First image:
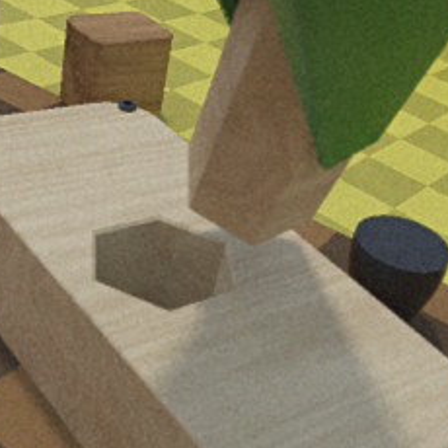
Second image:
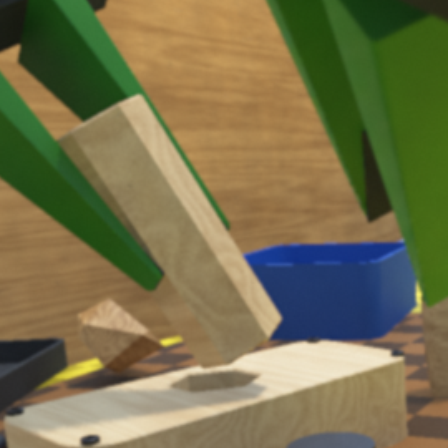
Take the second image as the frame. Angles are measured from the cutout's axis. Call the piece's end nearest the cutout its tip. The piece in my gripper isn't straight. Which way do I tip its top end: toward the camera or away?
Away from the camera.

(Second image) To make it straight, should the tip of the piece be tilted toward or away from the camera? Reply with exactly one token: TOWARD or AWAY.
TOWARD

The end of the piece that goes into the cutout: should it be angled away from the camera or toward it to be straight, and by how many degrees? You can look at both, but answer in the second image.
Toward the camera, 3.6°

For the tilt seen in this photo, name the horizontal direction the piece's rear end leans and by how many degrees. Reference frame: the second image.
Left, 27.3°

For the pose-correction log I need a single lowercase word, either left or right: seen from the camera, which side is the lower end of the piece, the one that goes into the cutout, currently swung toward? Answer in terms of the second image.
right

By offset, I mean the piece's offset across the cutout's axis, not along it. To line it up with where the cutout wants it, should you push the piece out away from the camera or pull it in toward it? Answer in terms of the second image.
Push out

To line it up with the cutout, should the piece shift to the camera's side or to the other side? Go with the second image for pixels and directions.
the other side

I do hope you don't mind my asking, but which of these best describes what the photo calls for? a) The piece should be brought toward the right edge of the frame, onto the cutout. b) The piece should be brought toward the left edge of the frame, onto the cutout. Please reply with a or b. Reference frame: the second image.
b

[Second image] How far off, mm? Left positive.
-11 mm
